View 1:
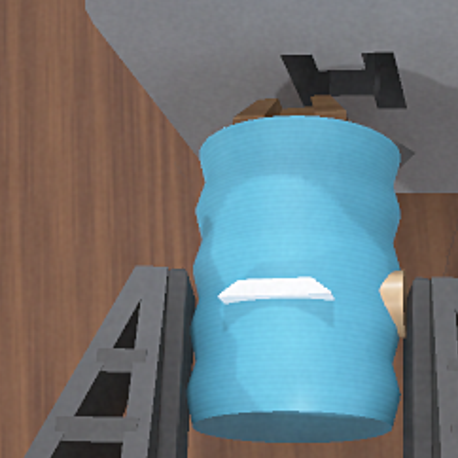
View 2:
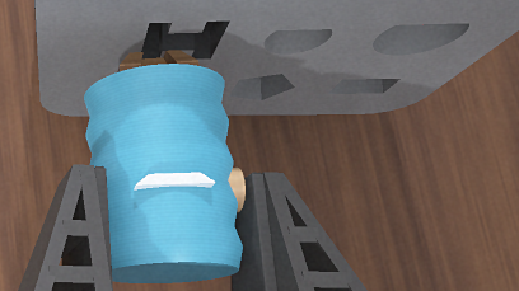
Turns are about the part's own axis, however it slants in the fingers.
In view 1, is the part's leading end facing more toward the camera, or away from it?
away
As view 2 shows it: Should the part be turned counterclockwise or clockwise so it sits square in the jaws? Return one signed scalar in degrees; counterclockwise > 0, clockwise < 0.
-12
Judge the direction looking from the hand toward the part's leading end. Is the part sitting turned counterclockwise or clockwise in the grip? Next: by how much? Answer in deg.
counterclockwise, 12°
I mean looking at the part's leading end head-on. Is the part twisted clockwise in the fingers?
yes
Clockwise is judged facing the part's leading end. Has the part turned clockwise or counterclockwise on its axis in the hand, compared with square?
clockwise
